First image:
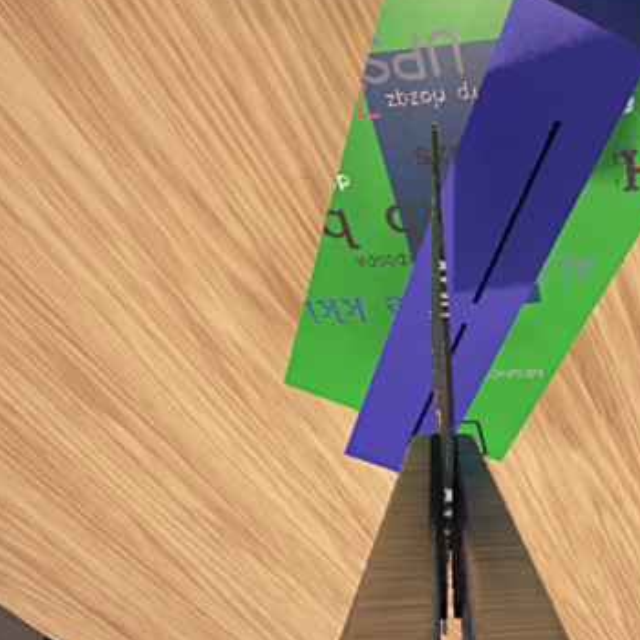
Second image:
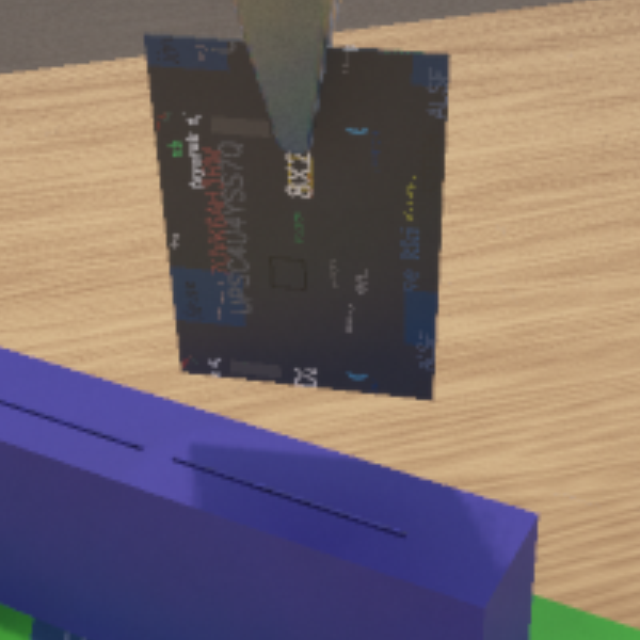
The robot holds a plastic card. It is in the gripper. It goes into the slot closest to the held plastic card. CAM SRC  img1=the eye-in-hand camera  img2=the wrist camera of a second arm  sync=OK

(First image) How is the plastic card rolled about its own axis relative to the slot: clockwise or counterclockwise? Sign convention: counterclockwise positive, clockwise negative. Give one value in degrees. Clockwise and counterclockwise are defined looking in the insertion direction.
17.7

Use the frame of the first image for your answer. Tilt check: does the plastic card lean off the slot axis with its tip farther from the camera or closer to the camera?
farther

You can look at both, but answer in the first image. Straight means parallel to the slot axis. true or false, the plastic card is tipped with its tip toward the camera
false
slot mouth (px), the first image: [512, 221]
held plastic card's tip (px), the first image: [433, 240]
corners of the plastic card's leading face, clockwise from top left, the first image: [431, 128], [436, 129], [434, 331], [430, 331]
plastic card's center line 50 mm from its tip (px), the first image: [439, 383]
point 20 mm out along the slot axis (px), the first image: [501, 266]
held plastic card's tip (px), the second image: [305, 385]
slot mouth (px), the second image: [284, 495]
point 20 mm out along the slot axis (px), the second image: [282, 415]
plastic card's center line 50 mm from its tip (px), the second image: [299, 203]
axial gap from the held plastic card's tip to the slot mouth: 16.4 mm
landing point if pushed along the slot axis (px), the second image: [306, 448]
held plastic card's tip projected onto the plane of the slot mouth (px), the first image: [446, 204]
